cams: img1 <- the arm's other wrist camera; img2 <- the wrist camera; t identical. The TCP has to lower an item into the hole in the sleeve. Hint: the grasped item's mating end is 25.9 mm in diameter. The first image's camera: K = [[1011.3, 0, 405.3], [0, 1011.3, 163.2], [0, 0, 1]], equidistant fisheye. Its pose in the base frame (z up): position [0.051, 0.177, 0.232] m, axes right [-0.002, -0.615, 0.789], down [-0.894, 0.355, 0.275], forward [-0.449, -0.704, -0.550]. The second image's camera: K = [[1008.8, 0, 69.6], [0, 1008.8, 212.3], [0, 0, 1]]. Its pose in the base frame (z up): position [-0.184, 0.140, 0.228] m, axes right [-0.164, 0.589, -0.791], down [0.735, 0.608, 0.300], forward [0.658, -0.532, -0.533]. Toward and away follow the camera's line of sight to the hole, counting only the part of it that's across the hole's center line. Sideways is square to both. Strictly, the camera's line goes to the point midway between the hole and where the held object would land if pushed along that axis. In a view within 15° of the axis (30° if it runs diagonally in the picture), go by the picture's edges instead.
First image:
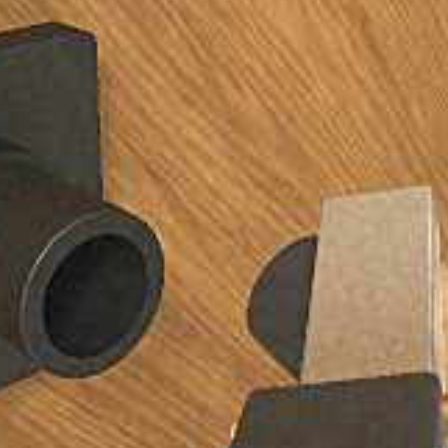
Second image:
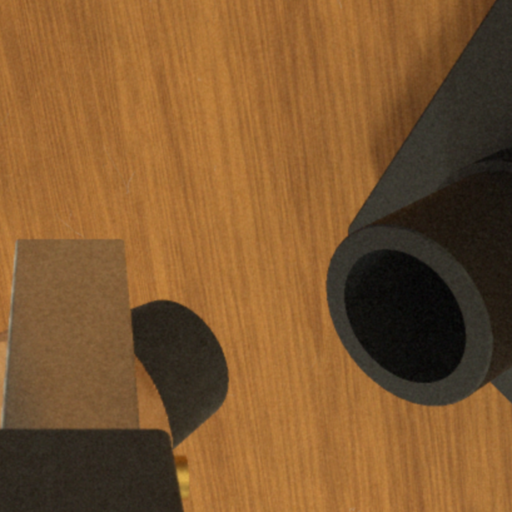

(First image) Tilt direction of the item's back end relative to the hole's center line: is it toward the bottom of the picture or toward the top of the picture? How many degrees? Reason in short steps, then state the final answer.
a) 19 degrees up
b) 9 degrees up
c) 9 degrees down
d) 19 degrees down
Leading end at (295, 291)
10 mm back along its center line: (333, 319)
If it were straight, that would be at (338, 311)
The difference has a component of 8.5 px toward the bottom of the picture
At about 5.77 px/mm, that's 8.5 / 5.77 = 1.5 mm
Its back end leans asin(1.5 / 10) = 9° that way, so its leading end points toward the top of the picture
Final answer: c
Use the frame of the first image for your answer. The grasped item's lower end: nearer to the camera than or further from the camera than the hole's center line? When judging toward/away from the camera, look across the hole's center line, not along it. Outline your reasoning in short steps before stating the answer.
The first image: leading end at (295, 291), hole at (97, 297)
The second image: leading end at (177, 359), hole at (401, 316)
Let g be the gap along the axis, d the offset away from the first image's camera, and s the offset downward in the first image
s ≈ -18.7 mm
In the first image it looks 29.6 mm out along the axis: 0.69 g + 0.72 d + 0.05 s = 29.6
In the second image it looks 36.9 mm out along the axis: 0.69 g - 0.31 d - 0.65 s = 36.9
Solving: g = 38.4 mm, d = 5.6 mm
Final answer: Further
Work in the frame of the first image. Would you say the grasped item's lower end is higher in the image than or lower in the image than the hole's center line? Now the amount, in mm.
Higher, 18.7 mm
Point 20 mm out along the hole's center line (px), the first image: (161, 336)
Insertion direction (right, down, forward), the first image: [-0.79, -0.27, 0.55]
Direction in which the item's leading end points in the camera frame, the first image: [-0.72, -0.40, 0.57]
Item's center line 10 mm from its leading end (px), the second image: (140, 381)
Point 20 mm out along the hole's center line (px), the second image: (330, 357)
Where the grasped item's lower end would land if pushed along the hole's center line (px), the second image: (318, 286)
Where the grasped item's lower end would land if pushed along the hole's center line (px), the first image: (158, 224)
